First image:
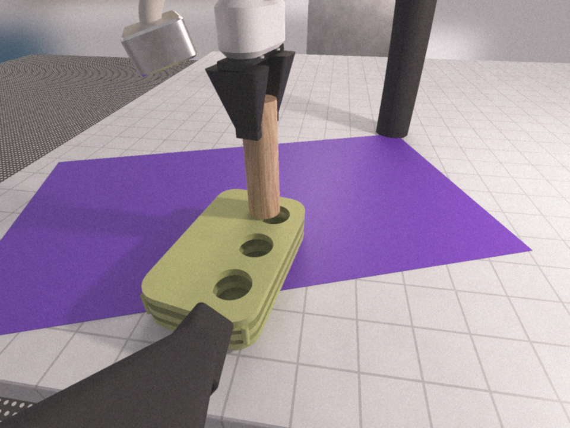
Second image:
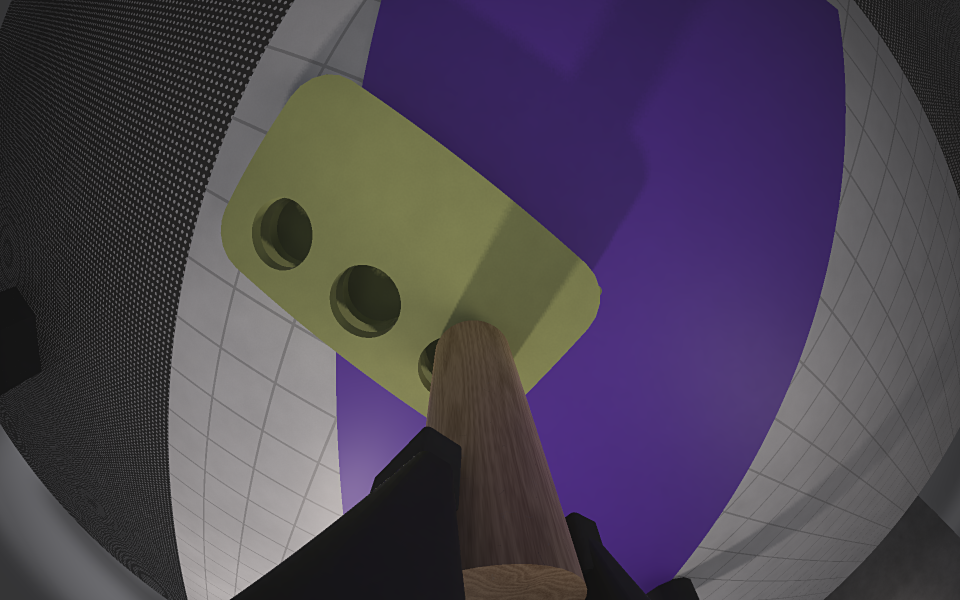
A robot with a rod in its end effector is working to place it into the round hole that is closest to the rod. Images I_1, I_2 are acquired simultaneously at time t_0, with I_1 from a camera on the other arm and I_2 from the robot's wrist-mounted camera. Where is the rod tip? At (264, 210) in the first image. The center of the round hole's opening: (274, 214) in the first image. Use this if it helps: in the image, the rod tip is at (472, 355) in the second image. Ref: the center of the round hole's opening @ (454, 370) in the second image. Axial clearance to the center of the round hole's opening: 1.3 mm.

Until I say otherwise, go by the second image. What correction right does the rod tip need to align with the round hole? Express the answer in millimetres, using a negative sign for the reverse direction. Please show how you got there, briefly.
Leading end at (472, 355), round hole at (454, 370)
Gap along the axis ≈ 1.3 mm
Pushed straight in, it lands at (472, 354)
Its miss has a component of 16.5 px right
Scale that way ≈ 2.35 px/mm
Offset = 16.5 / 2.35 = 7.0 mm
Final answer: -7.0
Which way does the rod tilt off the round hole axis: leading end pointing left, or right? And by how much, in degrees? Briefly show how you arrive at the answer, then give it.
Leading end at (472, 355)
50 mm back along its center line: (479, 424)
If it were straight, that would be at (467, 424)
The difference has a component of 11.9 px right
At about 3.36 px/mm, that's 11.9 / 3.36 = 3.5 mm
Its tail end leans asin(3.5 / 50) = 4° that way, so its leading end points left
Final answer: 4° left
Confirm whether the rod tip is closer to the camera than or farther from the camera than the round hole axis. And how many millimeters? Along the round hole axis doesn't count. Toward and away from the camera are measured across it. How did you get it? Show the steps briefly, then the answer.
The second image: leading end at (472, 355), round hole at (454, 370)
The first image: leading end at (264, 210), round hole at (274, 214)
Let g be the gap along the axis, d the offset away from the second image's camera, and s the offset to the right in the second image
s ≈ 7.0 mm
In the second image it looks -7.3 mm out along the axis: 0.45 g + 0.89 d - 0.04 s = -7.3
In the first image it looks 4.2 mm out along the axis: 0.8 g + 0.11 d + 0.59 s = 4.2
Solving: g = 1.3 mm, d = -8.5 mm
Final answer: 8.5 mm closer
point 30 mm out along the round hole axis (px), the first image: (273, 189)
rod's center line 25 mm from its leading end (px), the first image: (263, 188)
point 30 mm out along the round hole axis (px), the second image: (447, 407)
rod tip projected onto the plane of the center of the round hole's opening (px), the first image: (264, 211)
